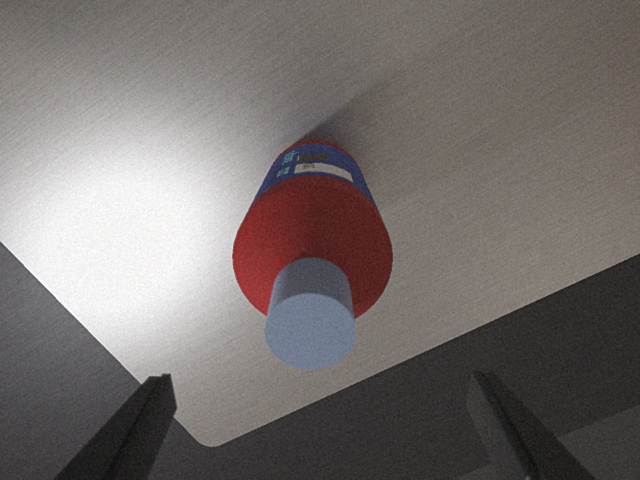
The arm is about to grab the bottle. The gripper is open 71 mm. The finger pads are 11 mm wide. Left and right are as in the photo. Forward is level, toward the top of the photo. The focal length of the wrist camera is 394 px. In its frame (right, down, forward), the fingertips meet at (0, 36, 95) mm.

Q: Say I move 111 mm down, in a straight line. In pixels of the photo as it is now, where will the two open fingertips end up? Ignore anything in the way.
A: (249, 227) and (390, 226)

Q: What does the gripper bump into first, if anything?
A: The bottle

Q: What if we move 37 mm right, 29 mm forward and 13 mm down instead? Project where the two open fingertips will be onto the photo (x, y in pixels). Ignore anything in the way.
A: (326, 256) and (616, 253)

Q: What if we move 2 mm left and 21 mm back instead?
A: (177, 452) and (447, 449)

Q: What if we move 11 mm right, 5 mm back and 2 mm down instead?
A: (222, 401) and (505, 398)

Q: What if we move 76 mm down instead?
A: (235, 257) and (405, 255)

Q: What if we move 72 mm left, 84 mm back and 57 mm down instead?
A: (84, 442) and (240, 441)

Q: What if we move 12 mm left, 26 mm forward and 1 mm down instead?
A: (107, 292) and (430, 289)

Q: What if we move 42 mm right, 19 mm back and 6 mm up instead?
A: (346, 468) and (635, 466)
